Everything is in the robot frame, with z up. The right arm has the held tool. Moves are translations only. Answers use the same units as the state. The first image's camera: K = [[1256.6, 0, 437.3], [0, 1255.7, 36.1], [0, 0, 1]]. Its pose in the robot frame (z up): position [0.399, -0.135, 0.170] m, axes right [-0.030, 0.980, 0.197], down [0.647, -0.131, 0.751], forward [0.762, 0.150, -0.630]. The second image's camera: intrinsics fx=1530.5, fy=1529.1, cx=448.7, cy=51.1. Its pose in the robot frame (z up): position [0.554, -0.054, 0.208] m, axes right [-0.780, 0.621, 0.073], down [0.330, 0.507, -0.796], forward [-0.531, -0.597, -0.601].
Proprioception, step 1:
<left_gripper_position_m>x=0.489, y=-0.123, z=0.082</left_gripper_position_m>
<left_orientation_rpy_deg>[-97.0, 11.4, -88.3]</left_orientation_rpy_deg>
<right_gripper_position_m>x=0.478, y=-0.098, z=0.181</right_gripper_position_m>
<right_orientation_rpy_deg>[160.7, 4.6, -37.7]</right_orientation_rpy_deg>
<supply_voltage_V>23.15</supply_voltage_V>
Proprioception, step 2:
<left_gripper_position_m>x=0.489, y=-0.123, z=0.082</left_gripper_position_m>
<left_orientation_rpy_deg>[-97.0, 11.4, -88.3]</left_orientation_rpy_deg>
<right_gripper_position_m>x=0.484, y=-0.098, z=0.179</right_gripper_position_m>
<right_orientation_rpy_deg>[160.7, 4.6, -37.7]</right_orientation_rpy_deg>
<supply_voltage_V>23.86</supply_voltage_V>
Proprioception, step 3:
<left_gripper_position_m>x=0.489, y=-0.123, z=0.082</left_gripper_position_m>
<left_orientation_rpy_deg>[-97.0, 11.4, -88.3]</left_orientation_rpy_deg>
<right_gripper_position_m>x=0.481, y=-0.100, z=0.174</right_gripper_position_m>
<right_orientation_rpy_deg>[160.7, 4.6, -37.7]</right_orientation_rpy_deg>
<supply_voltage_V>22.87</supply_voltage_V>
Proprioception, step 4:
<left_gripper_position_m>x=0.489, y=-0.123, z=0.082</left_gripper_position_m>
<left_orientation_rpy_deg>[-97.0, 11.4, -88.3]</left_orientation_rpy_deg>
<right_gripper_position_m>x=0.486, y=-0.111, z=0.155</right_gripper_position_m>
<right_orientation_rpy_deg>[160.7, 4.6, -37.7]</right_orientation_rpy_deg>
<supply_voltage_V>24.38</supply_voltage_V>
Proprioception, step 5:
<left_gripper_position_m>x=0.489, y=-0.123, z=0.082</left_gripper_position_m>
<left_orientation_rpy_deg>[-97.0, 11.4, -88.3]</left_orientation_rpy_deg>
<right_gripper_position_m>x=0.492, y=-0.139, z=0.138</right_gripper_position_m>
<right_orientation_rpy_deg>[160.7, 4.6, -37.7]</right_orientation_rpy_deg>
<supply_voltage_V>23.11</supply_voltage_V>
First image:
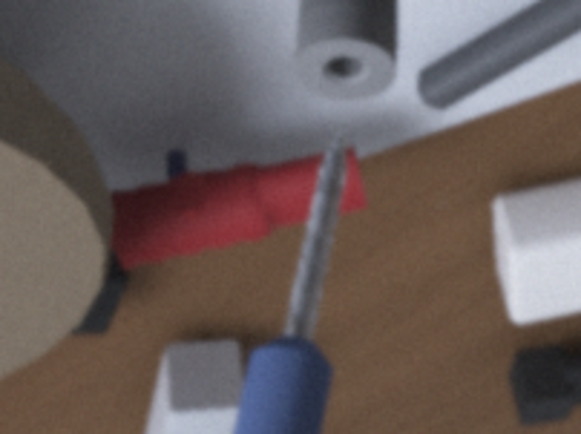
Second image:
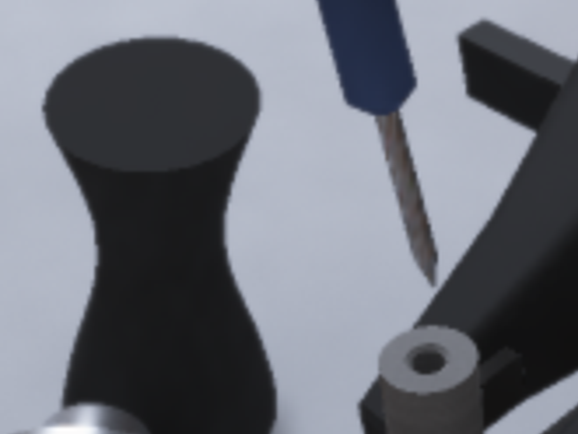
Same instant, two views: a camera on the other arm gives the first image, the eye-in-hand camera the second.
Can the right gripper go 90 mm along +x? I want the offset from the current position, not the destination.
x=0.090, y=0.000, z=0.000
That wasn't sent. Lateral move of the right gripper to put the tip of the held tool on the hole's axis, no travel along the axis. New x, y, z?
x=0.493, y=-0.139, z=0.138
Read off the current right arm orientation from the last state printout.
[160.7, 4.6, -37.7]
